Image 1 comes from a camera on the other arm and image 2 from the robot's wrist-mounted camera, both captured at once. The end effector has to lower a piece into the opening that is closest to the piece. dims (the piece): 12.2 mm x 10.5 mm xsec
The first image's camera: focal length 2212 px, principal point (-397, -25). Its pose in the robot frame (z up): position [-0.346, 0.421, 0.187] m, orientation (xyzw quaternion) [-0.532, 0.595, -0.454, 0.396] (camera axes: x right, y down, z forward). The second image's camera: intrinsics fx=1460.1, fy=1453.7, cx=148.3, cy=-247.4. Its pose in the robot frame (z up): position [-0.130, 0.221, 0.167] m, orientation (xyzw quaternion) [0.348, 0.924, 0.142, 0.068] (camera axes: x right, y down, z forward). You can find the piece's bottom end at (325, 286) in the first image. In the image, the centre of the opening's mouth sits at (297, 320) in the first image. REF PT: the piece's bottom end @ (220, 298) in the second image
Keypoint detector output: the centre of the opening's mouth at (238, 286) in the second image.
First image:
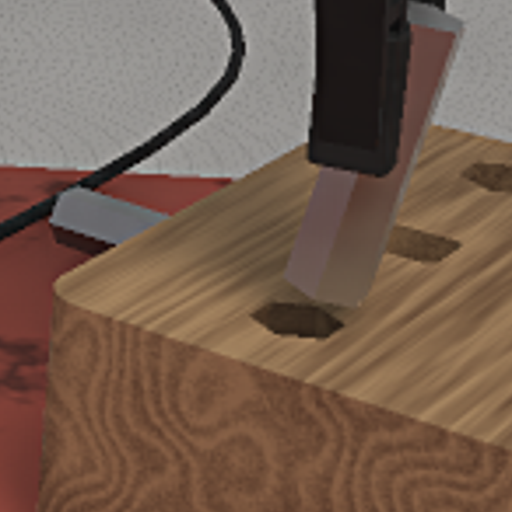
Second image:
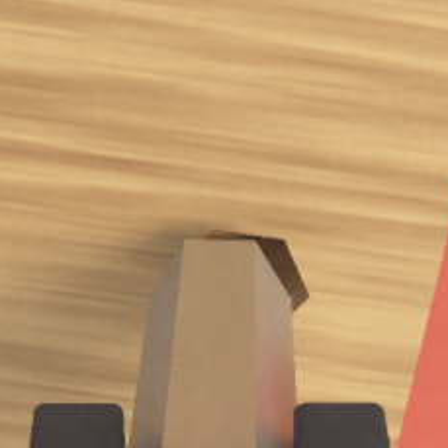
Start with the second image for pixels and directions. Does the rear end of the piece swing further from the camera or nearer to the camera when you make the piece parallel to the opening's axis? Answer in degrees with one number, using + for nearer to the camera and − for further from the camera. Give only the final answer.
-11
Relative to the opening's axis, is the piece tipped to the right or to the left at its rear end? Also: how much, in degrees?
Left, 2 degrees
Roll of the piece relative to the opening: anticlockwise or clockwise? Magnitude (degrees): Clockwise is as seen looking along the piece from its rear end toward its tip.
Anticlockwise, 10 degrees
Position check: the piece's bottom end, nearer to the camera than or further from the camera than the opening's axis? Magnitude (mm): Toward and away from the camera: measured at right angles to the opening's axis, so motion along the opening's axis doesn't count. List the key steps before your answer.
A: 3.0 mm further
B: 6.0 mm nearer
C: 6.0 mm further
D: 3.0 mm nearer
The second image: tip at (220, 298), opening at (238, 286)
The first image: tip at (325, 286), opening at (297, 320)
Let g be the gap along the axis, d the offset away from the second image's camera, and s the offset to the right in the second image
s ≈ -1.6 mm
In the second image it looks 0.9 mm out along the axis: 0.62 g + 0.79 d + 0.01 s = 0.9
In the first image it looks 5.2 mm out along the axis: 0.92 g + 0.09 d - 0.39 s = 5.2
Solving: g = 5.3 mm, d = -3.0 mm
Answer: D
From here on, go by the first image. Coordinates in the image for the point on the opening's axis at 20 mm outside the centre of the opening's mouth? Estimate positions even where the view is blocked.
(311, 186)
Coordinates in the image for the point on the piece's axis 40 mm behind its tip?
(418, 24)
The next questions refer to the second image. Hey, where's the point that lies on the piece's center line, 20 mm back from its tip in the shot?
(214, 433)
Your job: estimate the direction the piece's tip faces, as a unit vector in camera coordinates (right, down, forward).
[0.07, -0.12, 0.99]
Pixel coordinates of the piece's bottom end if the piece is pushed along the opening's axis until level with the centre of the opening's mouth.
(219, 259)
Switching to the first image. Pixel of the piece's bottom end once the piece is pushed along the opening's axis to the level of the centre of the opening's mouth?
(321, 321)
